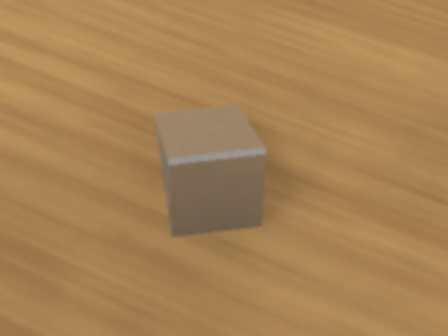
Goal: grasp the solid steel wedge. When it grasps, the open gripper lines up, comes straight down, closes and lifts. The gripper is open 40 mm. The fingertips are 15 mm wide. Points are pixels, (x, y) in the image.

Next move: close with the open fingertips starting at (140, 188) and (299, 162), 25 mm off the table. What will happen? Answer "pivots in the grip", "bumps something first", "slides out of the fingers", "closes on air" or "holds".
holds
